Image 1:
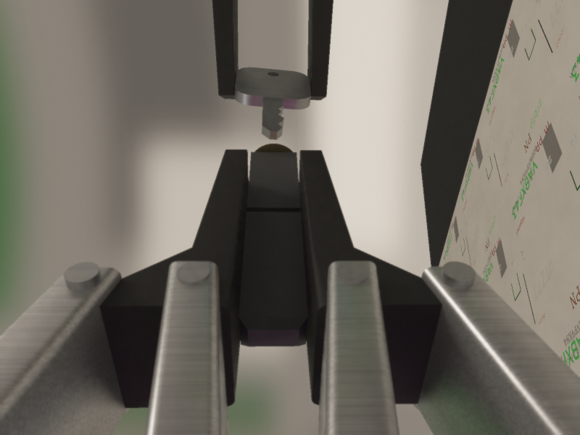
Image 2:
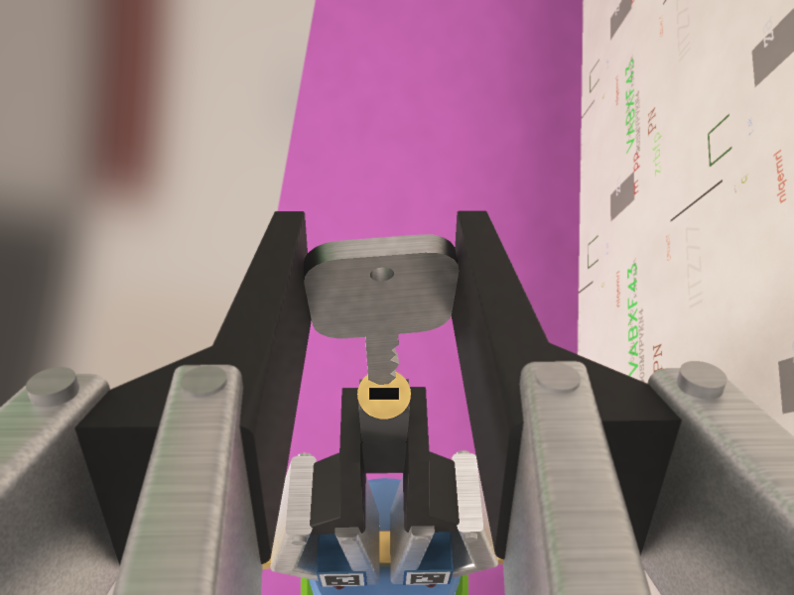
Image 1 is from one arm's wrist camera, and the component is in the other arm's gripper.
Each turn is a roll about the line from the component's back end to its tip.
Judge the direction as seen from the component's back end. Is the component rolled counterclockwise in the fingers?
Yes
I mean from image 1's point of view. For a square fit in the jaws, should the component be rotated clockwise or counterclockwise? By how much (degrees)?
Counterclockwise, 5 degrees
